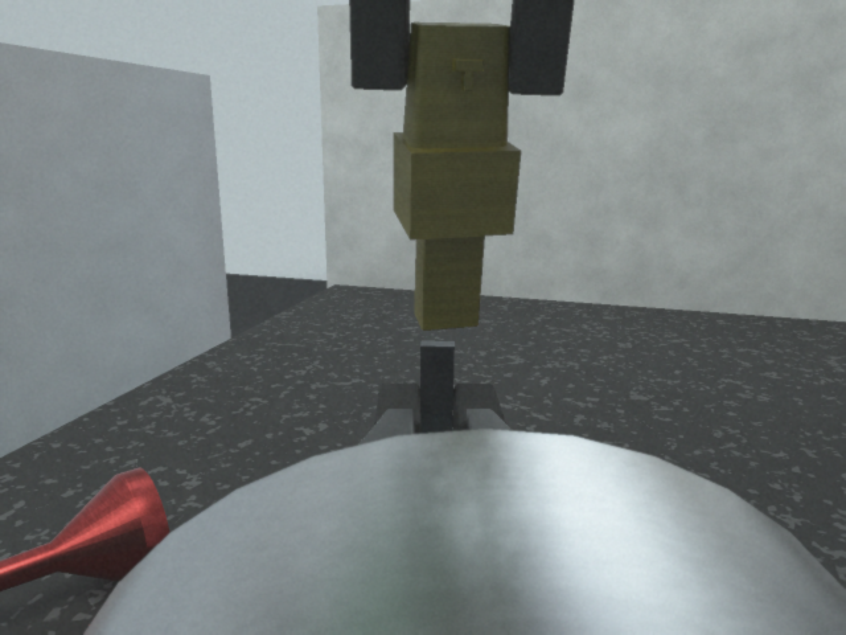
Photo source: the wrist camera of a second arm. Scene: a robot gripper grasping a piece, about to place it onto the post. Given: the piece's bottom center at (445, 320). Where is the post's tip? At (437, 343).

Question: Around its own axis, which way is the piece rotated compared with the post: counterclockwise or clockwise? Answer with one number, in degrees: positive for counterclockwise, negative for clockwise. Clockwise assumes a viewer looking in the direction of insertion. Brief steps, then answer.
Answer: Across its bottom, its midline runs from (417, 322) to (473, 317)
Matched to the post, that would run from (417, 318) to (474, 321)
So it's rolled about 15° counterclockwise
=> 15
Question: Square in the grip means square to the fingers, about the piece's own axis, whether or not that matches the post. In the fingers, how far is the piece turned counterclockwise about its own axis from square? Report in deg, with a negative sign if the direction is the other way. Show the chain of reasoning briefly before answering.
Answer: Across its bottom, its midline runs from (417, 322) to (473, 317)
Square in the fingers, that would run from (417, 318) to (474, 321)
So it's rolled about 15° counterclockwise
=> 15
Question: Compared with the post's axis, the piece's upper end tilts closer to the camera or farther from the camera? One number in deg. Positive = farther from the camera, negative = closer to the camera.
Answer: -11
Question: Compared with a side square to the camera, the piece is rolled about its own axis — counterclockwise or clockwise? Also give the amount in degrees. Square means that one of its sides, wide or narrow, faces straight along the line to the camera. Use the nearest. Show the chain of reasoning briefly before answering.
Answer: Across its bottom, its midline runs from (417, 322) to (473, 317)
Square to the camera, that would run from (417, 318) to (474, 321)
So it's rolled about 15° counterclockwise
=> 15 degrees counterclockwise
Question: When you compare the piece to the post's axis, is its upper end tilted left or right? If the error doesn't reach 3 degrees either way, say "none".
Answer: none
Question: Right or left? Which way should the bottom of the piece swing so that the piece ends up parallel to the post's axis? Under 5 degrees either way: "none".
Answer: none
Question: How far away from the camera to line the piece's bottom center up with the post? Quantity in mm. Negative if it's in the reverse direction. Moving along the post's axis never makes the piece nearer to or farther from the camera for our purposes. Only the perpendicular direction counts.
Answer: 3.5
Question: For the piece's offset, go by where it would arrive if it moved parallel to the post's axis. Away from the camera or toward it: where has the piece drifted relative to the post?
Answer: Toward it
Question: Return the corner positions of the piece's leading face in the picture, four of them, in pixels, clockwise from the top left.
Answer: (413, 313), (467, 309), (479, 327), (421, 331)
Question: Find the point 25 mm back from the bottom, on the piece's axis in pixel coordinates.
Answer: (451, 210)
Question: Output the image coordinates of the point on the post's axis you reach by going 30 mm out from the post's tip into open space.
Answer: (439, 211)
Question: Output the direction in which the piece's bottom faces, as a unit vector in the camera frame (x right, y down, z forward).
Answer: [-0.02, 0.89, 0.46]
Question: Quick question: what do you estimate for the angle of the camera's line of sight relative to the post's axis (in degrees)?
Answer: 72
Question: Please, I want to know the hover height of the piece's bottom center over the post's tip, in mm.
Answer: 6.6
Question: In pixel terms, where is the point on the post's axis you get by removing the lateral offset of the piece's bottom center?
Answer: (438, 315)
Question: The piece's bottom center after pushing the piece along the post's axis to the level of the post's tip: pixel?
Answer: (445, 348)
